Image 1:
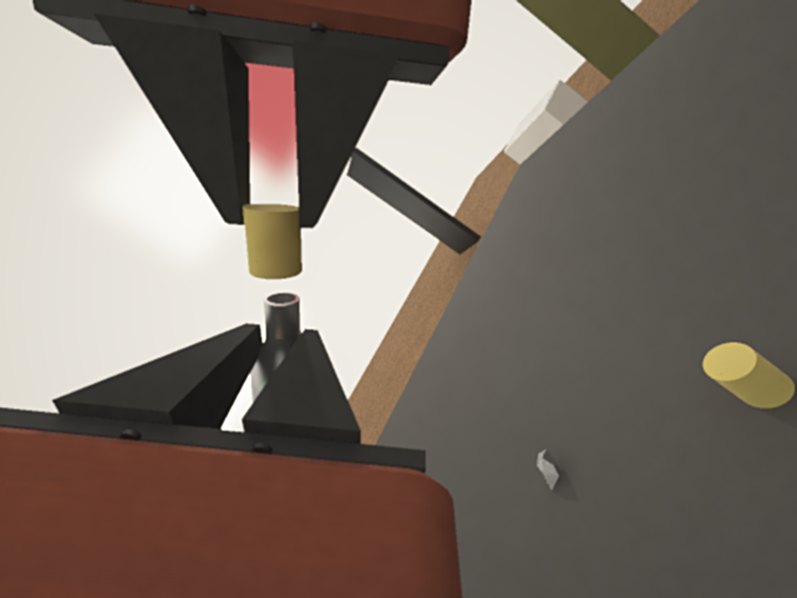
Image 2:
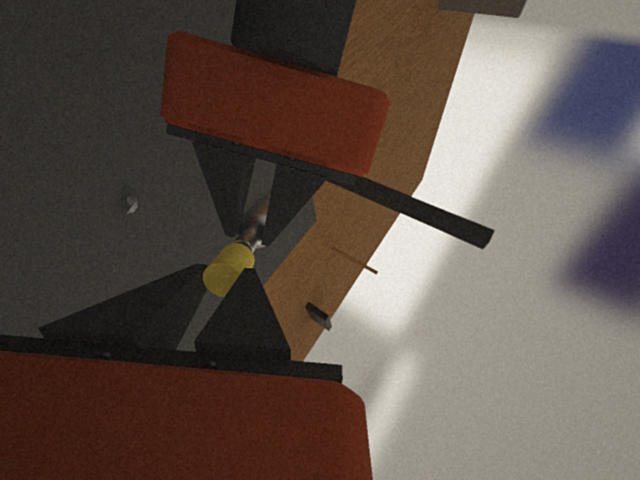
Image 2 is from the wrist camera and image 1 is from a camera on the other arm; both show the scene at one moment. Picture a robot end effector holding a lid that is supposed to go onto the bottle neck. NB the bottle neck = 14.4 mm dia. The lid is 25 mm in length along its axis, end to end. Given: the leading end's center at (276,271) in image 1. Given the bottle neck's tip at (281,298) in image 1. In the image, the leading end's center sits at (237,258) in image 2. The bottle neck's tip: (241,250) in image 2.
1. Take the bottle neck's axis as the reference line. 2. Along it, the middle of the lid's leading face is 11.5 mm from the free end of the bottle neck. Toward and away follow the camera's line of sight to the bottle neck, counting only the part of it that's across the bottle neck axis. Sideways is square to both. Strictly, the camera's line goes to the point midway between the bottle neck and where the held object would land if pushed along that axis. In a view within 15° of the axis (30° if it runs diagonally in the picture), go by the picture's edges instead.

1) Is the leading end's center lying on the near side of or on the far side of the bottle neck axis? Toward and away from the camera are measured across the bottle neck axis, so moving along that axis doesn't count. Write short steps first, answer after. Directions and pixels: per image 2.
Image 2: leading end at (237,258), bottle neck at (241,250)
Image 1: leading end at (276,271), bottle neck at (281,298)
Let g be the gap along the axis, d the offset away from image 2's camera, and s the offset to the right in image 2
s ≈ 1.2 mm
In image 2 it looks 5.1 mm out along the axis: 0.52 g + 0.86 d - 0.01 s = 5.1
In image 1 it looks 10.7 mm out along the axis: 0.92 g + 0.28 d + 0.27 s = 10.7
Solving: g = 11.6 mm, d = -1.1 mm
Answer: Near side
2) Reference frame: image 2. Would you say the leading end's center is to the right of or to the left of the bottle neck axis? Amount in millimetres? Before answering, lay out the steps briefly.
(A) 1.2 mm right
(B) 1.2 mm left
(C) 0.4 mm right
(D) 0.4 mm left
Leading end at (237,258), bottle neck at (241,250)
Gap along the axis ≈ 11.5 mm
Pushed straight on, it lands at (243,249)
Its miss has a component of 1.9 px right
Scale that way ≈ 1.6 px/mm
Offset = 1.9 / 1.6 = 1.2 mm
Answer: A
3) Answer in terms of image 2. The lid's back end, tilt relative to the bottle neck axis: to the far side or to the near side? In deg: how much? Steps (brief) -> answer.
Leading end at (237,258)
20 mm back along its center line: (225,275)
If it were straight, that would be at (225,275)
The difference has a component of 0.0 px to the far side
At about 1.59 px/mm, that's 0.0 / 1.59 = 0.0 mm
Its back end leans asin(0.0 / 20) = 0° that way
Answer: 0 deg
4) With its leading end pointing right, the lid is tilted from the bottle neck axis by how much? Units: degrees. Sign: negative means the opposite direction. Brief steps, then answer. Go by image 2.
Leading end at (237,258)
20 mm back along its center line: (225,275)
If it were straight, that would be at (225,275)
The difference has a component of 0.0 px right
At about 1.93 px/mm, that's 0.0 / 1.93 = 0.0 mm
Its back end leans asin(0.0 / 20) = 0° that way
Answer: 0
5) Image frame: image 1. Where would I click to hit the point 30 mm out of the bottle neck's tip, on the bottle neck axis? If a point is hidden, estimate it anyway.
(278,224)
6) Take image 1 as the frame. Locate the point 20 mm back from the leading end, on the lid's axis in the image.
(273,220)
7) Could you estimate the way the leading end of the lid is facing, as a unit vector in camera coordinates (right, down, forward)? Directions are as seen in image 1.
[-0.08, 0.93, 0.37]
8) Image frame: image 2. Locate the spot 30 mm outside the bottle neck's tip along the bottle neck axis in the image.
(223,274)
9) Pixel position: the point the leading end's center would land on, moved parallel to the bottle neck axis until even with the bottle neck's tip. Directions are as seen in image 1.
(277,298)
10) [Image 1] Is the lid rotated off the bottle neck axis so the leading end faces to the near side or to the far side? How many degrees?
0 deg
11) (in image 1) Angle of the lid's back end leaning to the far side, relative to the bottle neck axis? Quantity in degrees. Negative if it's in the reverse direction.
0
